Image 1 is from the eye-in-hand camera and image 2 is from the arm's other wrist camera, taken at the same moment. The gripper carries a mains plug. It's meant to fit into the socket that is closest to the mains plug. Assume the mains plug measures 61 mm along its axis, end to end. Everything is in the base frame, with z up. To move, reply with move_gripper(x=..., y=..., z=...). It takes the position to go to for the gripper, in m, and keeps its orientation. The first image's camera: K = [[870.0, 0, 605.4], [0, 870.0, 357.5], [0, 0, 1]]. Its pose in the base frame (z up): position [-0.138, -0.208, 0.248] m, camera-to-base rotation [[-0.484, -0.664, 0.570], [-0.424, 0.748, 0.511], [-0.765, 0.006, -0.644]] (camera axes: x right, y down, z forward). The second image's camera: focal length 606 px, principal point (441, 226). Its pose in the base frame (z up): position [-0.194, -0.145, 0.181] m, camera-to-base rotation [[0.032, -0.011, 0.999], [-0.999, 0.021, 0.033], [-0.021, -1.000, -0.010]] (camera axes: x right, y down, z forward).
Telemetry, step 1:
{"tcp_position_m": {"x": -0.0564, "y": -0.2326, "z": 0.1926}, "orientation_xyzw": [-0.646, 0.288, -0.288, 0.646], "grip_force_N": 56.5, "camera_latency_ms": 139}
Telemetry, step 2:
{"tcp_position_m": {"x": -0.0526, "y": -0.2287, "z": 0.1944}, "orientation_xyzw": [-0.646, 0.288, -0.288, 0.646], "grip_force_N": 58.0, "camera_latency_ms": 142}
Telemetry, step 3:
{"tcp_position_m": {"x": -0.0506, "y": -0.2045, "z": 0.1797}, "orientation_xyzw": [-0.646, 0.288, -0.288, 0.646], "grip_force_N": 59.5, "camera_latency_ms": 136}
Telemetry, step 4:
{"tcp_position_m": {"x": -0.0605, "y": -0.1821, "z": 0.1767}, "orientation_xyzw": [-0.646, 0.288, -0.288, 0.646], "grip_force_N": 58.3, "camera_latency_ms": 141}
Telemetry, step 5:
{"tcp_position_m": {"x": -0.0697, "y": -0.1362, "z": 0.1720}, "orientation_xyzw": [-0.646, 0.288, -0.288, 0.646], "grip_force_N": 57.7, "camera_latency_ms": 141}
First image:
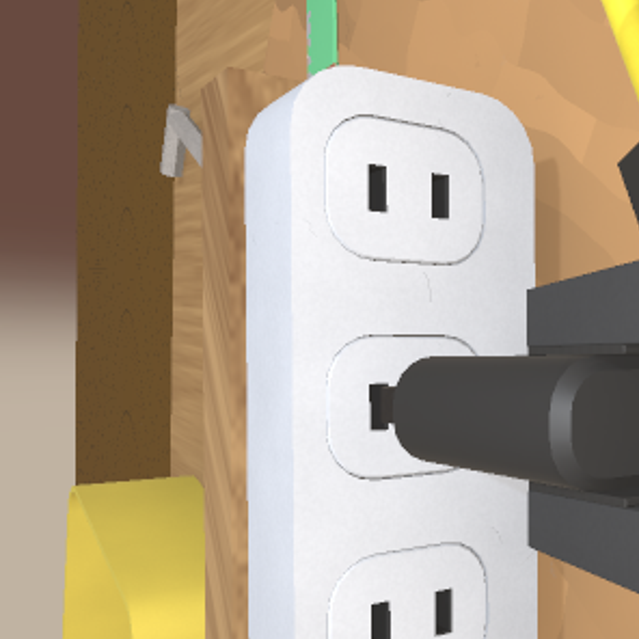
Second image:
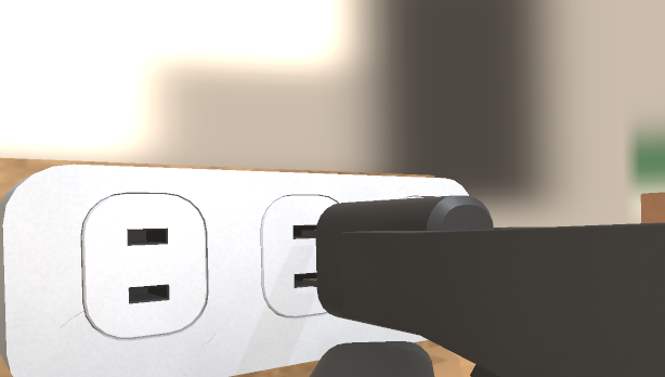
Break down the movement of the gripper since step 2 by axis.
{"x": -0.0171, "y": 0.0925, "z": -0.0224}
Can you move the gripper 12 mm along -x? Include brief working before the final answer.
Now at {"x": -0.0697, "y": -0.1362, "z": 0.1720}
Move by {"x": -0.0120, "y": 0.0000, "z": 0.0000}
x: -0.0697 - 0.0120 = -0.0817
y: -0.1362 + 0.0000 = -0.1362
z: 0.1720 + 0.0000 = 0.1720
Final answer: move_gripper(x=-0.0817, y=-0.1362, z=0.1720)
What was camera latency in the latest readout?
141 ms
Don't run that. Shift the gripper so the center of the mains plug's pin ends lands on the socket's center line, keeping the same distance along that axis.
move_gripper(x=-0.0701, y=-0.1358, z=0.1723)
